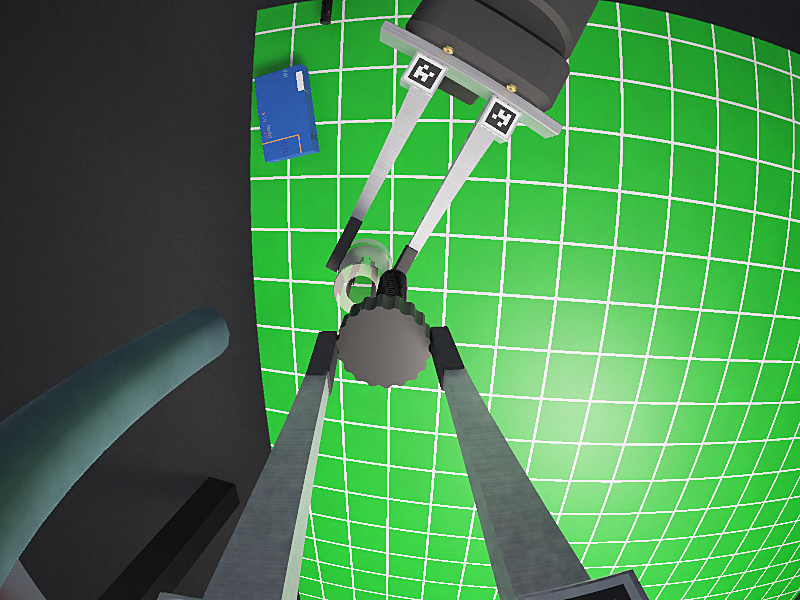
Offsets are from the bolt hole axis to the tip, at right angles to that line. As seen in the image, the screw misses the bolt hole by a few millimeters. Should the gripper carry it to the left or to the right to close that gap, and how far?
To the left, 13 mm
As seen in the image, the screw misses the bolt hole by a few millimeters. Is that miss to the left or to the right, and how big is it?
To the right, 13 mm
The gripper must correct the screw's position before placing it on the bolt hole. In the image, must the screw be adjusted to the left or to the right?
To the left
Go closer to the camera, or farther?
Farther.
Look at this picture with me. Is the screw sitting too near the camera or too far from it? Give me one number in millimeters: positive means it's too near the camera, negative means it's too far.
+5 mm
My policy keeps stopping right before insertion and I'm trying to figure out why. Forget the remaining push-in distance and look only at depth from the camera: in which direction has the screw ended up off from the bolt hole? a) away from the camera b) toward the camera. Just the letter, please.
b
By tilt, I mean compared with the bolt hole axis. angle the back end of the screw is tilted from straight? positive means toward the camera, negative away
-5°
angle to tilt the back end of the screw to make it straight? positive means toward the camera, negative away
+5°
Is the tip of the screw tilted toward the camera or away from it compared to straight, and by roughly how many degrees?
Toward the camera, 5°
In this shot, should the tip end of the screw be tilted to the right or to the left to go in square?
It should be tilted to the left.
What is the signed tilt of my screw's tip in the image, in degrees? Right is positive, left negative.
4°
